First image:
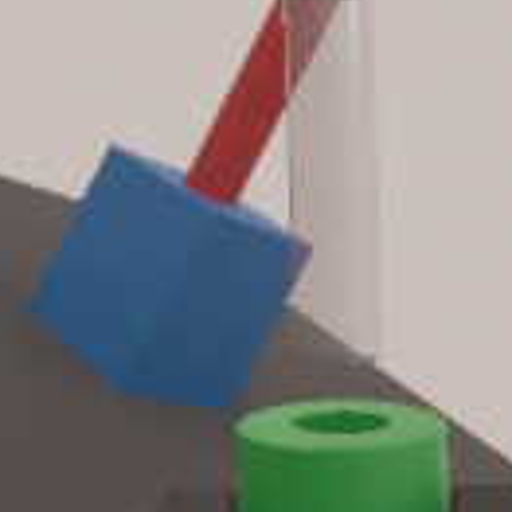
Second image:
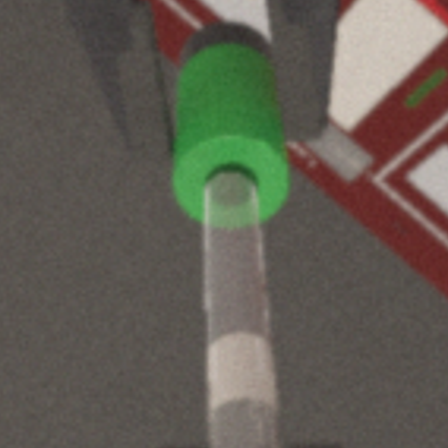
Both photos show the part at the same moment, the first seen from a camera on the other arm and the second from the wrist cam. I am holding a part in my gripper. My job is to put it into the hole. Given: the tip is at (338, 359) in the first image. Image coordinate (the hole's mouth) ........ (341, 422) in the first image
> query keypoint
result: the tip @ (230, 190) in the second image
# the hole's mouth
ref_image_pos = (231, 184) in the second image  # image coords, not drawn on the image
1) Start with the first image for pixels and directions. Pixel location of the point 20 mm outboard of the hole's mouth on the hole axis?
(338, 260)

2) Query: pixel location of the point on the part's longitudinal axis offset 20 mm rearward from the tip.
(334, 192)

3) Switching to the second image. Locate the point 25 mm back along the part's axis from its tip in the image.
(235, 274)

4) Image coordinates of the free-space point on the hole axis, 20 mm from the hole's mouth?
(233, 243)

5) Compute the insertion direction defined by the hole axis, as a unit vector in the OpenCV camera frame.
[0.00, -0.64, 0.77]

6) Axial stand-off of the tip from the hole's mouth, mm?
8.6 mm

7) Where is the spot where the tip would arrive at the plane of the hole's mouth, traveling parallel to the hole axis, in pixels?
(229, 166)

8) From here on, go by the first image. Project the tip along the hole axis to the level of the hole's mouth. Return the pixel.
(340, 431)

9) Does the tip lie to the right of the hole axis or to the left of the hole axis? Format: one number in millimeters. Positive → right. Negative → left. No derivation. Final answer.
-0.2

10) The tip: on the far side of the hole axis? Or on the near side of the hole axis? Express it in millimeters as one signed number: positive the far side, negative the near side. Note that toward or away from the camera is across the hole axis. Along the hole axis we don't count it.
-5.0

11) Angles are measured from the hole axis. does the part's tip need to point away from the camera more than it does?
yes

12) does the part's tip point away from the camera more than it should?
no

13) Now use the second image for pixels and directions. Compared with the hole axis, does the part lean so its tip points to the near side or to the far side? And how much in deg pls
2 deg to the near side
